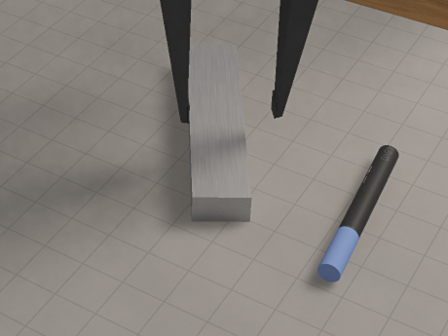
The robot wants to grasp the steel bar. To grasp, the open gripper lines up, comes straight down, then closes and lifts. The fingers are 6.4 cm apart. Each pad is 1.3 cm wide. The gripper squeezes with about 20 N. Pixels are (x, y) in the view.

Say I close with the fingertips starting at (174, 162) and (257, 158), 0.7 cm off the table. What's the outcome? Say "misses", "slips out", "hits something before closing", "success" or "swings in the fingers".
swings in the fingers
